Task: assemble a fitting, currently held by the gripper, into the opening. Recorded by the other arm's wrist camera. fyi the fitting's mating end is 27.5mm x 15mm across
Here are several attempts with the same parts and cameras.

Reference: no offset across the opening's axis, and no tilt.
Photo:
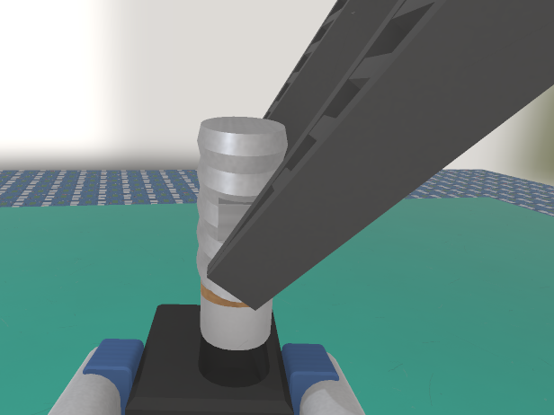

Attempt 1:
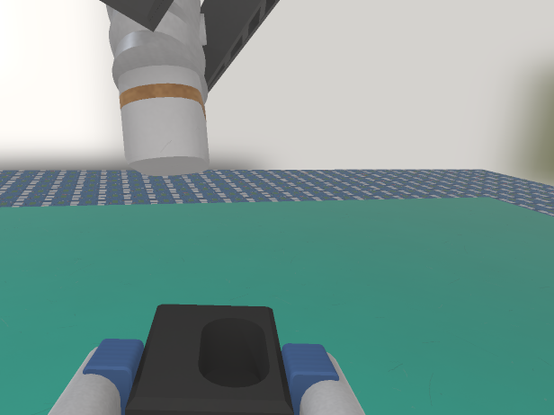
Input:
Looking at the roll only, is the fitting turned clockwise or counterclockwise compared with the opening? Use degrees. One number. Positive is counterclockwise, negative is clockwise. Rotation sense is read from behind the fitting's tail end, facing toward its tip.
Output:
-1

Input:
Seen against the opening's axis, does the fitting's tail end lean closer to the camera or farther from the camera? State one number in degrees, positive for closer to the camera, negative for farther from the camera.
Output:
-18

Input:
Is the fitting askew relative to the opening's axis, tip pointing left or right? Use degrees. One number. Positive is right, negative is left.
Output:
6

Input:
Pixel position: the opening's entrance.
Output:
(233, 348)

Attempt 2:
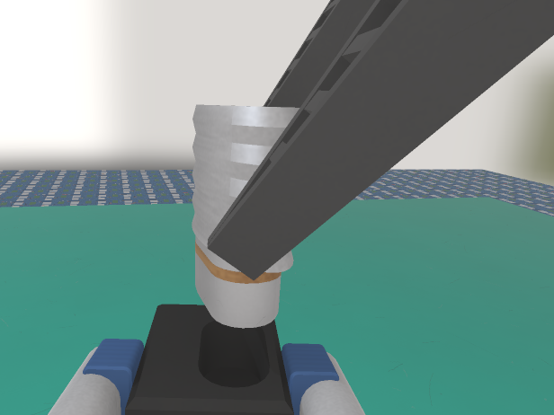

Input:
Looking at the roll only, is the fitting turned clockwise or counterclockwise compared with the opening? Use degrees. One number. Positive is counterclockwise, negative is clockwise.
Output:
17

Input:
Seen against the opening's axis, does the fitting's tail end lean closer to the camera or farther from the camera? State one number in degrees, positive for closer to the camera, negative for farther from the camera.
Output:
-2

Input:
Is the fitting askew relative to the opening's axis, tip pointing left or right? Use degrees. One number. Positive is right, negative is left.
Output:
0

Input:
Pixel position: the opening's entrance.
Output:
(233, 348)

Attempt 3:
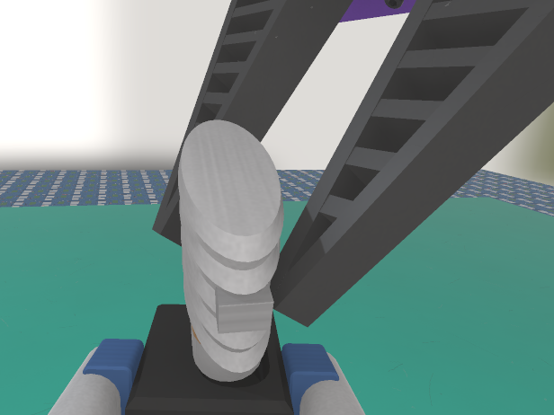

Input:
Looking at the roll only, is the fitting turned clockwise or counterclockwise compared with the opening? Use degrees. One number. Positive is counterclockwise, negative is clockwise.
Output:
8

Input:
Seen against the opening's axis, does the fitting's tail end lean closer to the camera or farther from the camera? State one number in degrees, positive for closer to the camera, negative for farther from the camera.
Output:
18

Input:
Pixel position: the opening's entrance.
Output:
(233, 348)

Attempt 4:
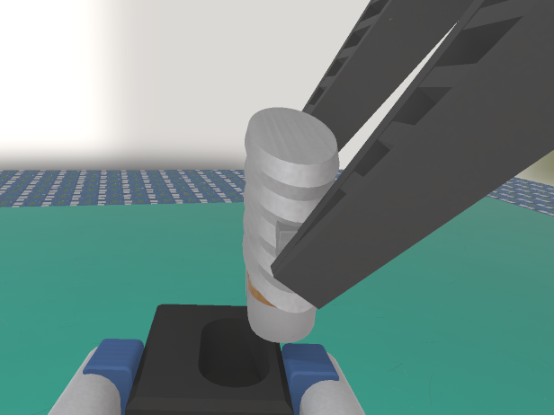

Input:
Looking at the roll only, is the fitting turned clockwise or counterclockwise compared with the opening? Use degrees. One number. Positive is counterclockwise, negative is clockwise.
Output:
1

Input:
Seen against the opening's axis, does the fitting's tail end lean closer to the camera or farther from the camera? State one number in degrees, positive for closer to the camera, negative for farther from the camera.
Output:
10

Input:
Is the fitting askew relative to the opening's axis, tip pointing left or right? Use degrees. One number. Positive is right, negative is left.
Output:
1

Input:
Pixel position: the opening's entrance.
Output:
(233, 348)

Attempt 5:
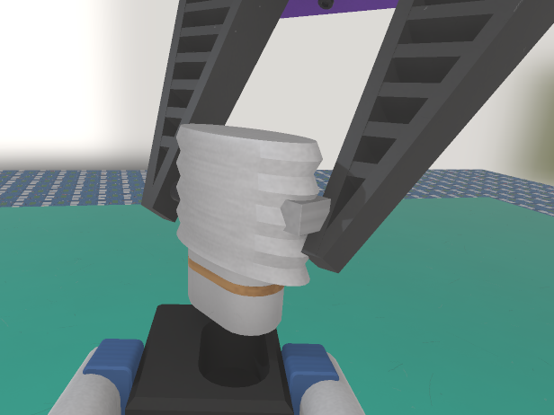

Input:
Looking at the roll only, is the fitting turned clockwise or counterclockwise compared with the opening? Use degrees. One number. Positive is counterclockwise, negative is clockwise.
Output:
38

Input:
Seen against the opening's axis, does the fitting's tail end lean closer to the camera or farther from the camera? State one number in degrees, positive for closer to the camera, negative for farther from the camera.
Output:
0

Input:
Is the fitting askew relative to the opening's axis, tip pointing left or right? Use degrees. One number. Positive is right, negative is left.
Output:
0

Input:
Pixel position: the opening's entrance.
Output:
(233, 348)

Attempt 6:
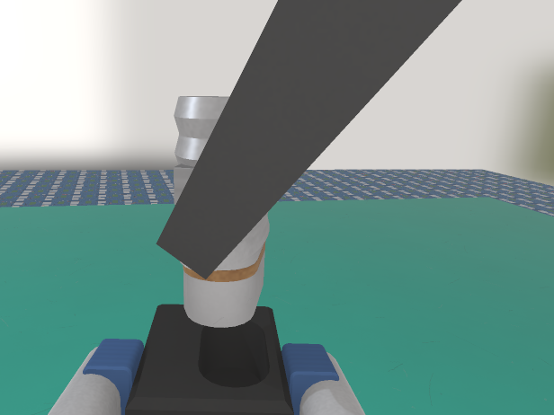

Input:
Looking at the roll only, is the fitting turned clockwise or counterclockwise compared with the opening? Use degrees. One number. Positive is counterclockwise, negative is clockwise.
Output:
-12

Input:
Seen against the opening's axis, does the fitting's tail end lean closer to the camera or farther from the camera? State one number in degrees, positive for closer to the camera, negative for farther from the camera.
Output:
-1

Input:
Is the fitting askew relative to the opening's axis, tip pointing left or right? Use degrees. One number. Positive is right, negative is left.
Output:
1

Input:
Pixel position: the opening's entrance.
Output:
(233, 348)

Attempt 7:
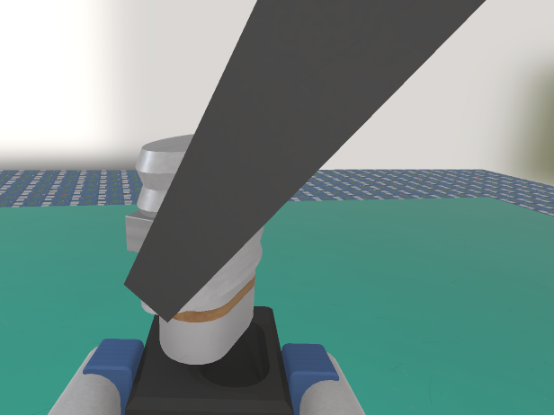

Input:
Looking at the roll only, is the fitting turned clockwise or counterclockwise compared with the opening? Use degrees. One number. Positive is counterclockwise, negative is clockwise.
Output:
-25

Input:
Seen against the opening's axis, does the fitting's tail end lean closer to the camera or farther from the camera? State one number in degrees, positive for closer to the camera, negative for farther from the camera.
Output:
0

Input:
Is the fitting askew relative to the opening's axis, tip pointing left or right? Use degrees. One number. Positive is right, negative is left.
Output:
0

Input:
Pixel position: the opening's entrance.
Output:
(233, 348)
